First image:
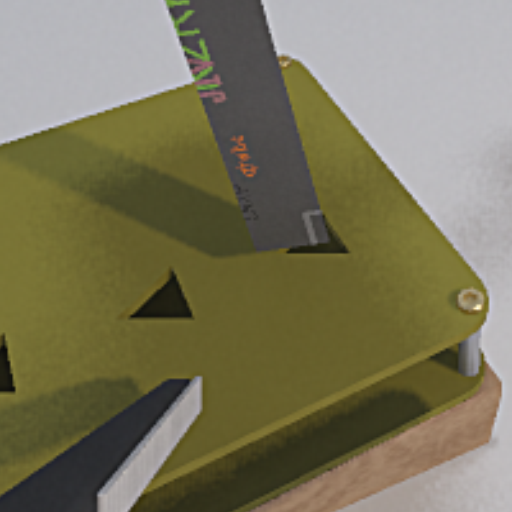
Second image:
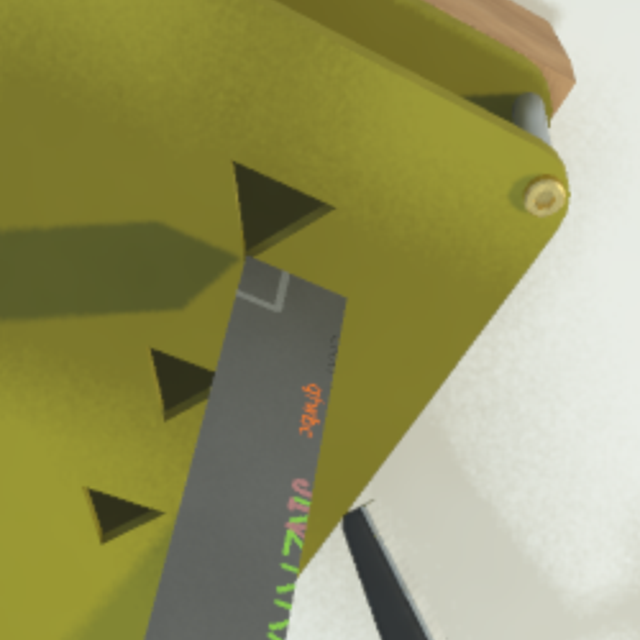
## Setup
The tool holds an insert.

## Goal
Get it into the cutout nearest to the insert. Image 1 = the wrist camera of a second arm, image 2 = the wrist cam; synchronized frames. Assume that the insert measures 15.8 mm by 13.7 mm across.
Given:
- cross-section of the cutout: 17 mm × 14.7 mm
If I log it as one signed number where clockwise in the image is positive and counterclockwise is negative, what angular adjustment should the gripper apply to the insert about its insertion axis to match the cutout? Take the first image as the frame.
4°

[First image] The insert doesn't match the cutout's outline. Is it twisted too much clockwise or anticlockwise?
anticlockwise

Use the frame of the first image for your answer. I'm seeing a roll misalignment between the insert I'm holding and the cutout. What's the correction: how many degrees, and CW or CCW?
4° CW

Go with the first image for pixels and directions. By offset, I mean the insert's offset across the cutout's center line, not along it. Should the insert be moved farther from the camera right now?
Yes

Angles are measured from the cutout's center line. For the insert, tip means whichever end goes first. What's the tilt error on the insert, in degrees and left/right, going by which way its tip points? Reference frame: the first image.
5° right

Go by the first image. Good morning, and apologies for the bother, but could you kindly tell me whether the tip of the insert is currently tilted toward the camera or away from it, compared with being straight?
Toward

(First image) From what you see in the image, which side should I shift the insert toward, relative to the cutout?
The right

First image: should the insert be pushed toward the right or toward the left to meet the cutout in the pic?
toward the right

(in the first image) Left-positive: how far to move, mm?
-4.3 mm
